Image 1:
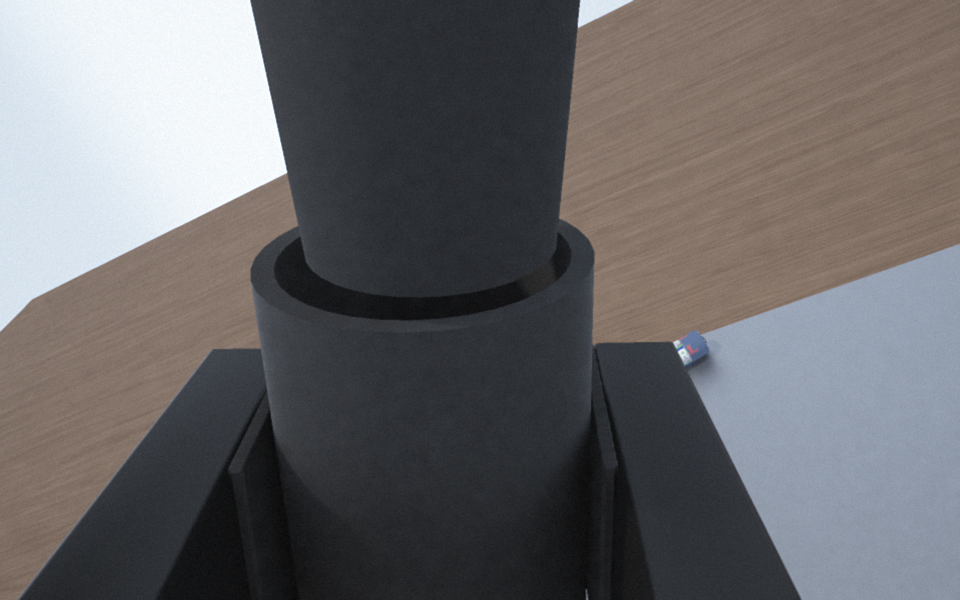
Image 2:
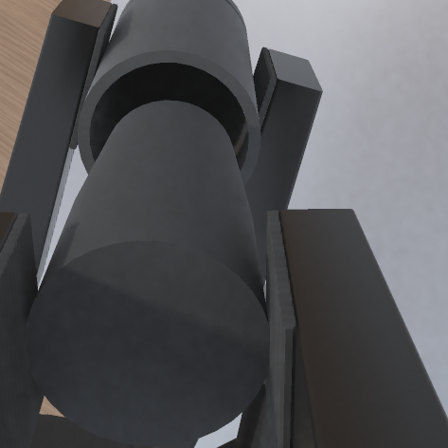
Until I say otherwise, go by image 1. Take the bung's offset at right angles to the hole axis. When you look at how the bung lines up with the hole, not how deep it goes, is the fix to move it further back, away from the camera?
Yes

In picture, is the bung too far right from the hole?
Yes
